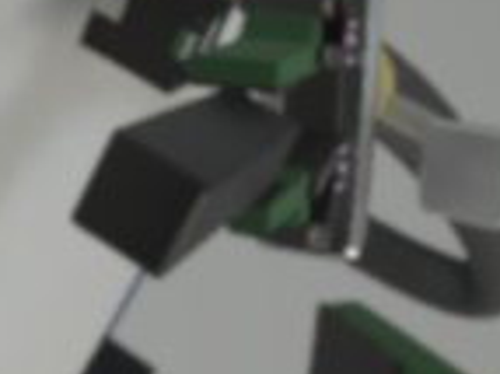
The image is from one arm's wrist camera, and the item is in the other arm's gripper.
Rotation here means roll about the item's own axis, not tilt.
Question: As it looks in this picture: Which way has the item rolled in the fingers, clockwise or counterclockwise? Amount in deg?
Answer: clockwise, 25 degrees

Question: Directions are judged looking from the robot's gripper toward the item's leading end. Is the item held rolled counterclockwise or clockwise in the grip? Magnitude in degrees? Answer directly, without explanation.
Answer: counterclockwise, 25 degrees

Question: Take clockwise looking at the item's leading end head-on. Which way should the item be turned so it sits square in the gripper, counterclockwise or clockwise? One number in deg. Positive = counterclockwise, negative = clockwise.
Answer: +25

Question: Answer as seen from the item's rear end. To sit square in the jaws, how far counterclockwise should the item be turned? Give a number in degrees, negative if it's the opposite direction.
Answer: -25
